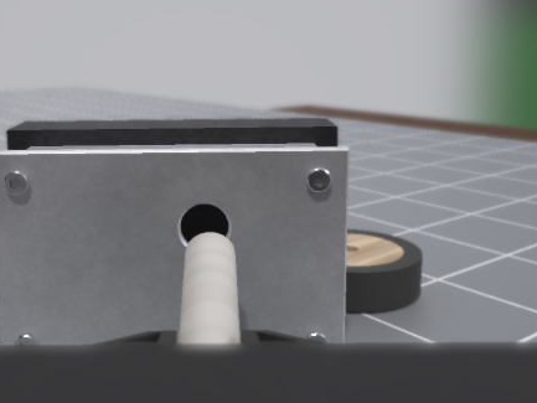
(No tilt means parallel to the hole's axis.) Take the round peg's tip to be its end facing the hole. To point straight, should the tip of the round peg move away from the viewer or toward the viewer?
away
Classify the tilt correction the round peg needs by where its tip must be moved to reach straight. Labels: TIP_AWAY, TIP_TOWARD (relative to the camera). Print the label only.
TIP_AWAY
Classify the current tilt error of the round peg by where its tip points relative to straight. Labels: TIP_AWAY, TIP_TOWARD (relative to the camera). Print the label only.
TIP_TOWARD
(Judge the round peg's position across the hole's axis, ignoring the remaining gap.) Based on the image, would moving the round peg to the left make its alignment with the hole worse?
No
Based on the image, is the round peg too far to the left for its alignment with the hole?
No
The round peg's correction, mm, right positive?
-0.9 mm
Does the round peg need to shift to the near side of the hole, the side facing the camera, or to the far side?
near
